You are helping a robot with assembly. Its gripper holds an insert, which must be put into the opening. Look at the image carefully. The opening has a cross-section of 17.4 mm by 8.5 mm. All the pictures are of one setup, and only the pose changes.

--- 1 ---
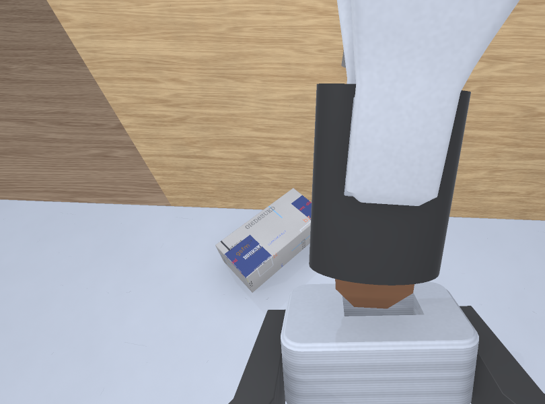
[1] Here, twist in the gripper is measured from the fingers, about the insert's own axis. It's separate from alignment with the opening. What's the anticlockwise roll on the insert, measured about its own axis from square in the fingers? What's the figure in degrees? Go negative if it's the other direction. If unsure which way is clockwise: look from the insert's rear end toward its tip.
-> -0.8
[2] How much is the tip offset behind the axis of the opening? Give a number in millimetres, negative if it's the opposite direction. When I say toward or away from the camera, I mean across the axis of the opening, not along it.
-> -5
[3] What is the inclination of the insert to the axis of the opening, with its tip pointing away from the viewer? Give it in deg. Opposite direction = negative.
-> 0.2
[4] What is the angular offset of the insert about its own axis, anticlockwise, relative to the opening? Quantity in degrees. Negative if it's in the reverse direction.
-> -0.5

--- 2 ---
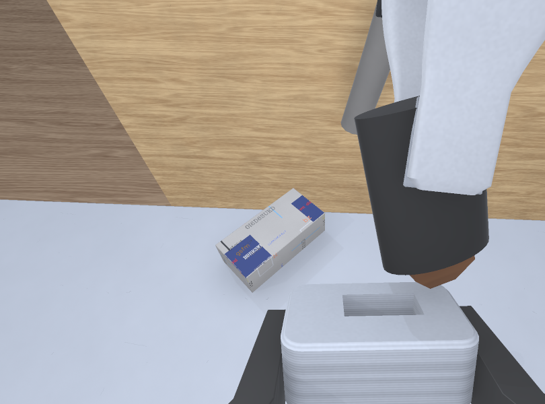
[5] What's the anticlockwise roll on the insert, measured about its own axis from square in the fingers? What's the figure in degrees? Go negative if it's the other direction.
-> 12.1
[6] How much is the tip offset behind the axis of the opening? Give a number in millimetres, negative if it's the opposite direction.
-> 11
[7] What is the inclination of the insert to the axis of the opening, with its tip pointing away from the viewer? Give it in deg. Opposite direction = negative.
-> 9.5
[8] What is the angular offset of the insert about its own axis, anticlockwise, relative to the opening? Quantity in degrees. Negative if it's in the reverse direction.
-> 13.9

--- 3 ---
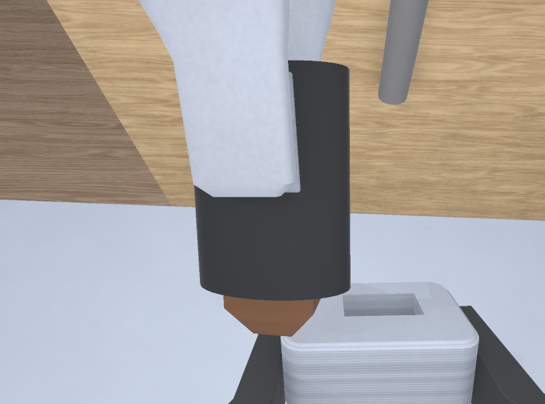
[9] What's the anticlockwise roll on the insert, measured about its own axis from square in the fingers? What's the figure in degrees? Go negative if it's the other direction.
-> 0.1
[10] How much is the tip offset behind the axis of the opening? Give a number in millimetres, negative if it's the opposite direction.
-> -17
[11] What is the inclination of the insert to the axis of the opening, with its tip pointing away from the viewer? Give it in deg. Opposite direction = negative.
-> -9.0
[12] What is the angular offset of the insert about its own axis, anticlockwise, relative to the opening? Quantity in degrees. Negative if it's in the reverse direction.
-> -10.2

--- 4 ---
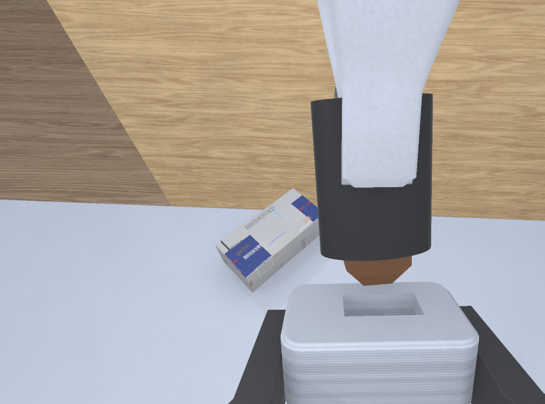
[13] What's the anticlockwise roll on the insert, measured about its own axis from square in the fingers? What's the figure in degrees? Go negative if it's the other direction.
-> 3.7
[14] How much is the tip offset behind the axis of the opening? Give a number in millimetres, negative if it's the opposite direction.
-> 7
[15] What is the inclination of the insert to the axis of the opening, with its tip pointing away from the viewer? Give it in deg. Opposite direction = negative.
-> -2.7
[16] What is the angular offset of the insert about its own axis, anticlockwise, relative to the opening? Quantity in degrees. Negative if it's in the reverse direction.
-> 3.6

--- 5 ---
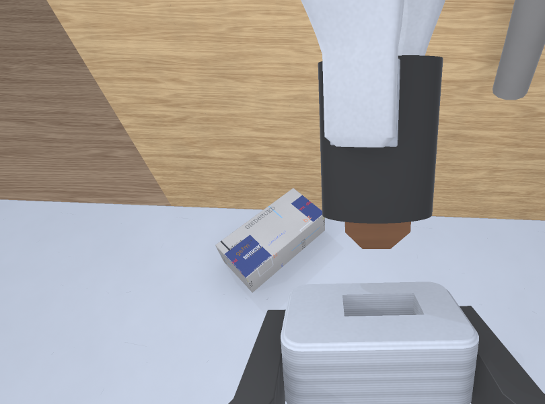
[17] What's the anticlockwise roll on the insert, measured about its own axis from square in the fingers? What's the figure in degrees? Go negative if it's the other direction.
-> 25.2
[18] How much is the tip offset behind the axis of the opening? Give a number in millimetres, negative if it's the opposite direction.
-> 11
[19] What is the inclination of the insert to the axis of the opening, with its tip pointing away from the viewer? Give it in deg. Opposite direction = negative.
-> 0.0
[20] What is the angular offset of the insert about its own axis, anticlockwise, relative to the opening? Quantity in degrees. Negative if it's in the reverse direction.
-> -2.7
